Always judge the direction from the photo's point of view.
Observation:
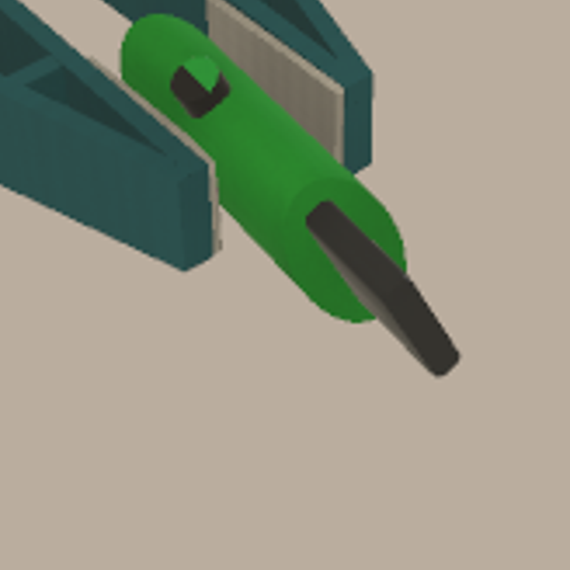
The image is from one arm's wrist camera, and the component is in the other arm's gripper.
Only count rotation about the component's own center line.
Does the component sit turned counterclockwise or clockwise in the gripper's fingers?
Counterclockwise
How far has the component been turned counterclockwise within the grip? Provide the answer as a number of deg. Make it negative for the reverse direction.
24.6
